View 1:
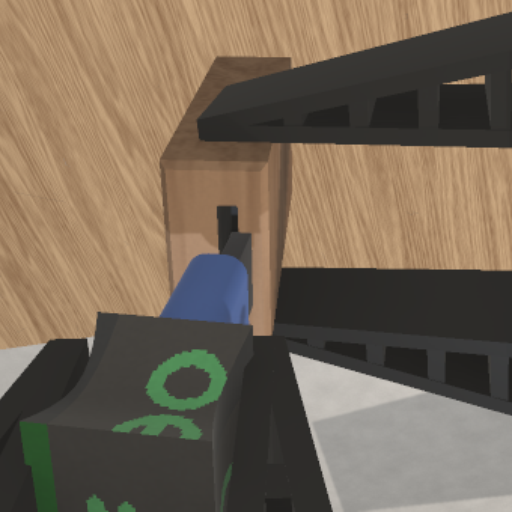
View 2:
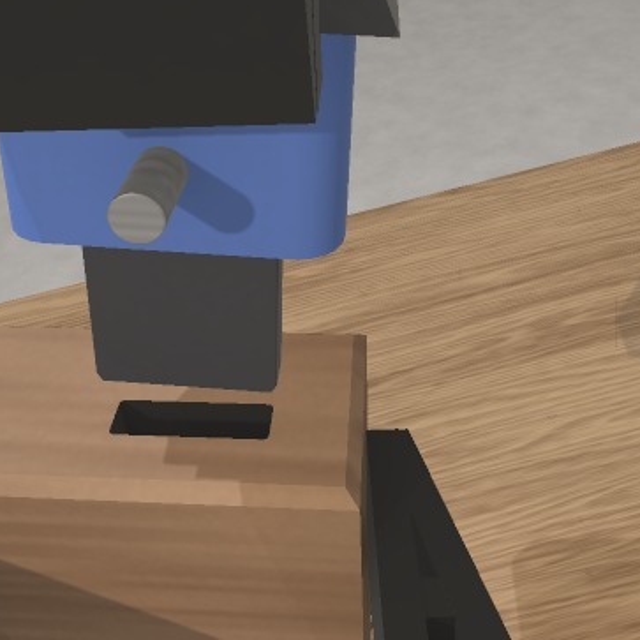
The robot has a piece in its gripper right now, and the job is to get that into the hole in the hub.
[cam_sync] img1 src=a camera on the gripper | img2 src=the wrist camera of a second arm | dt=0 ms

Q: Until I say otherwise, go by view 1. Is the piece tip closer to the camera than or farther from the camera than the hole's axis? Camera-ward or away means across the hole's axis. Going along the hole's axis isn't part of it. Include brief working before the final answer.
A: View 1: tip at (243, 268), hole at (228, 239)
View 2: tip at (190, 372), hole at (192, 419)
Let g be the gap along the axis, d the offset away from view 1's camera, and s the offset to the right in view 1
s ≈ 3.7 mm
In view 1 it looks 3.8 mm out along the axis: 0.58 g + 0.81 d - 0.02 s = 3.8
In view 2 it looks 0.6 mm across the axis (right is positive): -0.82 d - 0.57 s = 0.6
Solving: g = 11.3 mm, d = -3.3 mm
Answer: Closer
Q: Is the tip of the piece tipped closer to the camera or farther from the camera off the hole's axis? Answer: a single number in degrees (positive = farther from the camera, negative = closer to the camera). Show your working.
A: Tip at (243, 268)
30 mm back along its center line: (184, 407)
If it were straight, that would be at (208, 422)
The difference has a component of 7.8 px closer to the camera
At about 6.22 px/mm, that's 7.8 / 6.22 = 1.3 mm
Its rear end leans asin(1.3 / 30) = 2° that way, so its tip points farther from the camera
Answer: 2
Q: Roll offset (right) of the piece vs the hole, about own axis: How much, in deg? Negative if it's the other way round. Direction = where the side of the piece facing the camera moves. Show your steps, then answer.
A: Across its tip, its midline runs from (234, 267) to (252, 268)
Matched to the hole, that would run from (234, 267) to (252, 268)
So it's rolled about 0°
Answer: 0
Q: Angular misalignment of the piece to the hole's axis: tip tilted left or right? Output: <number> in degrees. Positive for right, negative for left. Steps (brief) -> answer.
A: Tip at (243, 268)
30 mm back along its center line: (184, 407)
If it were straight, that would be at (208, 422)
The difference has a component of 27.0 px left
At about 8.21 px/mm, that's 27.0 / 8.21 = 3.3 mm
Its rear end leans asin(3.3 / 30) = 6° that way, so its tip points right
Answer: 6
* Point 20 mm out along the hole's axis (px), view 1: (207, 316)
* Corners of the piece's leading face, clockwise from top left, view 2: (113, 352), (277, 364), (272, 392), (101, 380)
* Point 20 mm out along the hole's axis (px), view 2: (159, 247)
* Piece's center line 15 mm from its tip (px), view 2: (182, 208)
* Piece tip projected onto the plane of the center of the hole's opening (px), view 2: (207, 462)
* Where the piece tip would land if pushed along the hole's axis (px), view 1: (251, 229)
